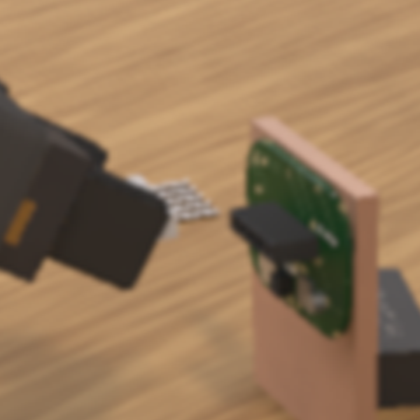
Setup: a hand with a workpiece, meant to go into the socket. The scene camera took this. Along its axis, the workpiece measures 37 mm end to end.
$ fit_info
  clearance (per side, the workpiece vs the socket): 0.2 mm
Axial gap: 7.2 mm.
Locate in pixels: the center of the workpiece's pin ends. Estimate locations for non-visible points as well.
[202, 198]
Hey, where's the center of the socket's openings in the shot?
[250, 237]
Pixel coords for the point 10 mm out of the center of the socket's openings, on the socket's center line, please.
[211, 243]
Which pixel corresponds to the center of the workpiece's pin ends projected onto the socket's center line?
[222, 241]
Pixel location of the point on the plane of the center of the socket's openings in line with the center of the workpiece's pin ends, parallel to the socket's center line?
[230, 194]
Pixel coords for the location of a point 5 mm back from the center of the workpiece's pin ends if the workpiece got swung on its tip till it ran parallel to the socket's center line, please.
[183, 201]
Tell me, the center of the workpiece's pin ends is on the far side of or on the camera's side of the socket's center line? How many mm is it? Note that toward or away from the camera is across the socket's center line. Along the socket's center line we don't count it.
8.2 mm to the far side
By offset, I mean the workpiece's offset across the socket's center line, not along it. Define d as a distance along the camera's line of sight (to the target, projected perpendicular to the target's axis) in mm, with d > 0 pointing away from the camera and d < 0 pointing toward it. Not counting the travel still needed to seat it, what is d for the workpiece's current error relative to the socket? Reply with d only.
8.2
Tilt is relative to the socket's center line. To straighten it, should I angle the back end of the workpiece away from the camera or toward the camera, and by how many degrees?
Toward the camera, 4 degrees
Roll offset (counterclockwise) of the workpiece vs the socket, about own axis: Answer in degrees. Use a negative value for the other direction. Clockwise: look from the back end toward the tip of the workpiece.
0
